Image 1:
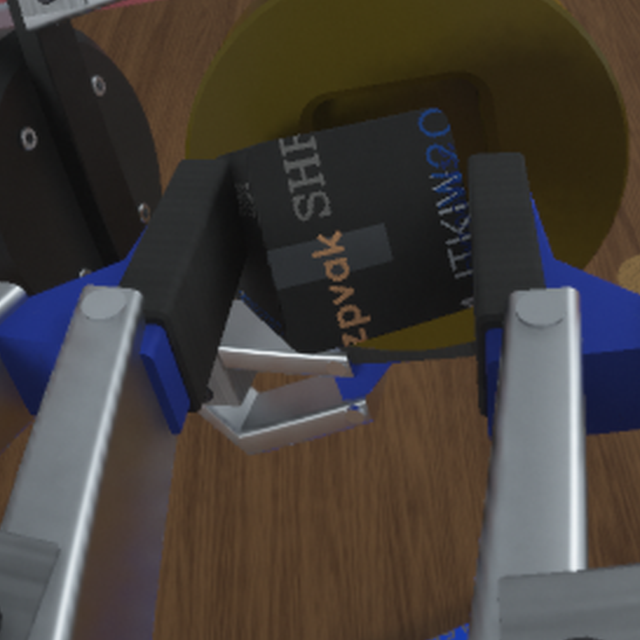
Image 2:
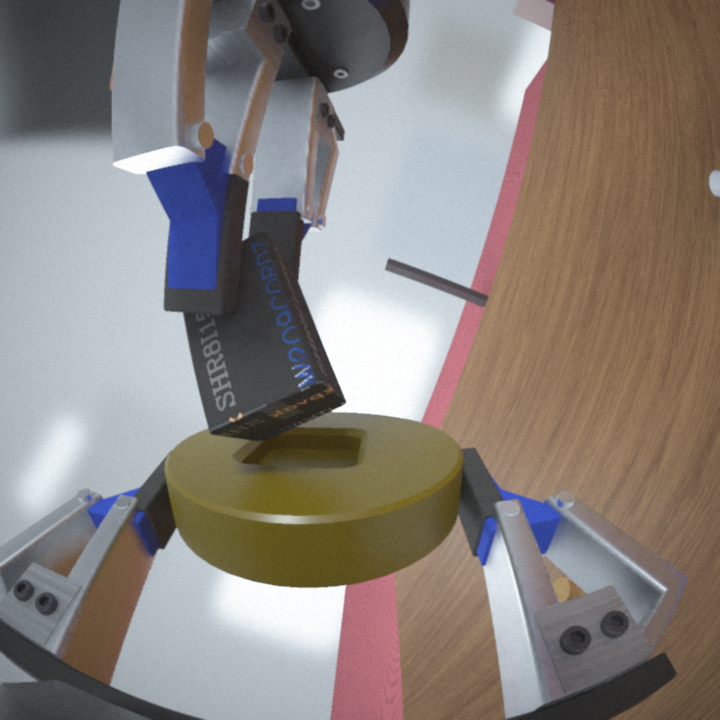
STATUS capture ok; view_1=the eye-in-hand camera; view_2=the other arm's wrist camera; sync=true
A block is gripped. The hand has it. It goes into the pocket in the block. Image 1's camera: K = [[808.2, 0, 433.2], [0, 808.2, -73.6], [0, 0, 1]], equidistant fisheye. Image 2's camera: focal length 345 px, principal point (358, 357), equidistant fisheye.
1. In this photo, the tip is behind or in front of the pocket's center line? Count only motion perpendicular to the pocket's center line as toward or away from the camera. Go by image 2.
in front
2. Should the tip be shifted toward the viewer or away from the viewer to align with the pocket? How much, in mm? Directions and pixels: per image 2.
17.3 mm away
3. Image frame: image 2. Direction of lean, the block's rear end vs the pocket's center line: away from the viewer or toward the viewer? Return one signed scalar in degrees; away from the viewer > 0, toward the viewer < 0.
28
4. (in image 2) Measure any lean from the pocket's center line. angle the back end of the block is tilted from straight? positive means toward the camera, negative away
-28°
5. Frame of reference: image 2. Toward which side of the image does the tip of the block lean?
Right
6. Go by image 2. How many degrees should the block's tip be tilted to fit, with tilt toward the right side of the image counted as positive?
-17°
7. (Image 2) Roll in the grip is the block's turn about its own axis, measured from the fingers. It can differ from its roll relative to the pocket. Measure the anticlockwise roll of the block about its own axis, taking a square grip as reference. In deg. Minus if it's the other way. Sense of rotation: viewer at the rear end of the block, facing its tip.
12
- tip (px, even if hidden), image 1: (301, 218)
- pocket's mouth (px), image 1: (406, 169)
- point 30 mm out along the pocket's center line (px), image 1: (417, 262)
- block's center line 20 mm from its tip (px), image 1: (331, 223)
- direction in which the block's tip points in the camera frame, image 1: [-0.36, 0.31, 0.88]
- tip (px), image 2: (284, 417)
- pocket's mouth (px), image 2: (305, 444)
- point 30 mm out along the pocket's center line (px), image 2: (300, 333)
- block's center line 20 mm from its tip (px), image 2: (258, 339)
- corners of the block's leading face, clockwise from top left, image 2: (205, 434), (321, 381), (349, 403), (260, 442)
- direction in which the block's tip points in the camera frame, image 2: [0.38, 0.87, -0.32]
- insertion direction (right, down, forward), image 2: [0.02, 1.00, 0.08]
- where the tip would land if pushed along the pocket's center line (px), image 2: (288, 468)
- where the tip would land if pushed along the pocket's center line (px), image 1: (306, 185)
